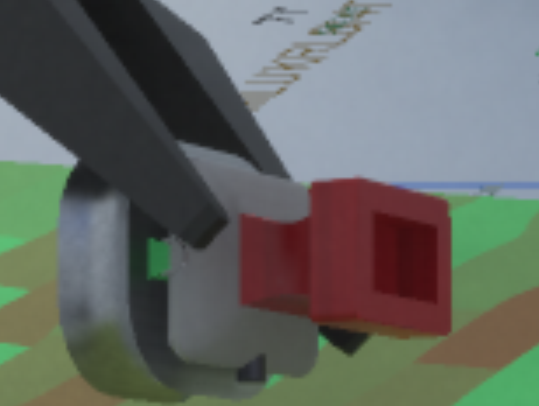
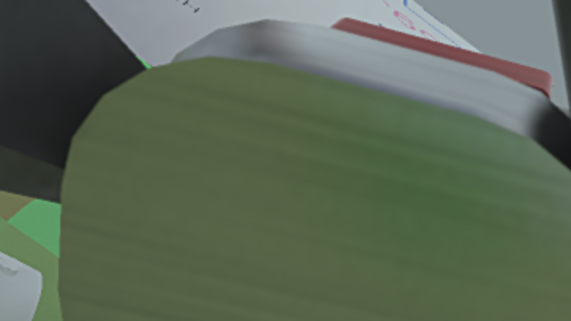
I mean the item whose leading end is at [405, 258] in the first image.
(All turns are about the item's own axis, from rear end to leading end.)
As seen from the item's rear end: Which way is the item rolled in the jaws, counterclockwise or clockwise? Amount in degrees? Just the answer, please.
clockwise, 16 degrees

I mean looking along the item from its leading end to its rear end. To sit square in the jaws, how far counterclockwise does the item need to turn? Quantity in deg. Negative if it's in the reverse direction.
-16

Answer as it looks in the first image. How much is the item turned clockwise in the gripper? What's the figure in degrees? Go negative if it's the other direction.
-16

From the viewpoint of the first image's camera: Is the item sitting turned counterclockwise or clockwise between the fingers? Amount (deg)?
counterclockwise, 16 degrees
